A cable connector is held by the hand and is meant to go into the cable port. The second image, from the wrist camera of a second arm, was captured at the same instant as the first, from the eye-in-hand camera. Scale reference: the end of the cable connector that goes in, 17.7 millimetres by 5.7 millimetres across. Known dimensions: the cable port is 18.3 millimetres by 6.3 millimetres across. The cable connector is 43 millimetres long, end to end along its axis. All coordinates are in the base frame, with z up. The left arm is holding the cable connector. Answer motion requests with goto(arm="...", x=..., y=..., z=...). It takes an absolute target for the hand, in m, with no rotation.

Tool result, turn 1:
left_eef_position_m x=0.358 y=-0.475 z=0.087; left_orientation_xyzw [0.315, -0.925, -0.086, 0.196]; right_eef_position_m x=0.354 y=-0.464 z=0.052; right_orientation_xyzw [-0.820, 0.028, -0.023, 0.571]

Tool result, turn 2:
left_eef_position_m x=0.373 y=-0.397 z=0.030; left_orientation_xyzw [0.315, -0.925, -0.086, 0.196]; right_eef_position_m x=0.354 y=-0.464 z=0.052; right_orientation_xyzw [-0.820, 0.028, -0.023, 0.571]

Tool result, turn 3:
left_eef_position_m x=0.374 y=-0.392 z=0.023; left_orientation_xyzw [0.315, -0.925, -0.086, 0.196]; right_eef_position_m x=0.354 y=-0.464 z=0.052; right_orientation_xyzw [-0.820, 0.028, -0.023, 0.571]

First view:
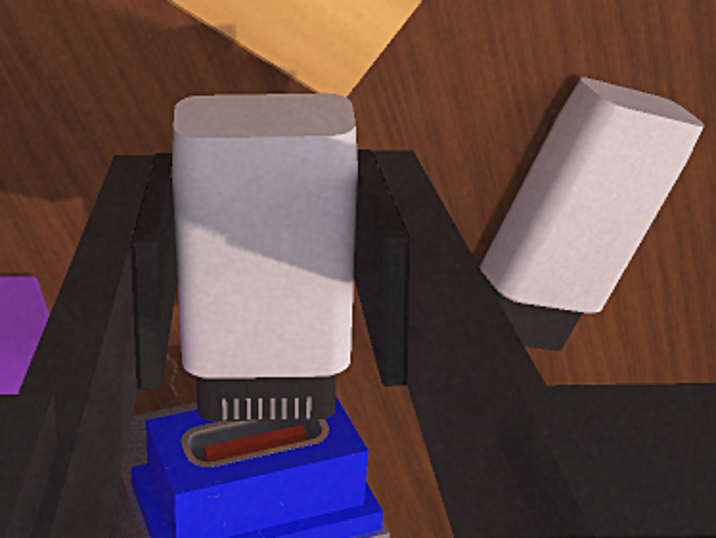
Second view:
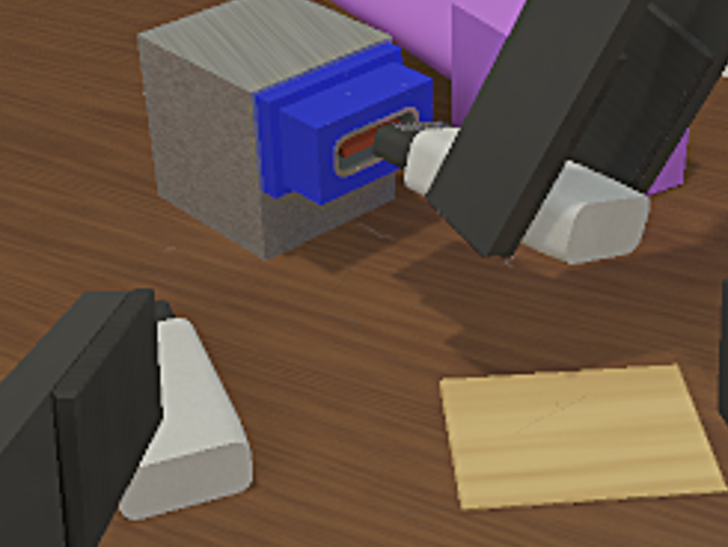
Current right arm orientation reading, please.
[-0.820, 0.028, -0.023, 0.571]
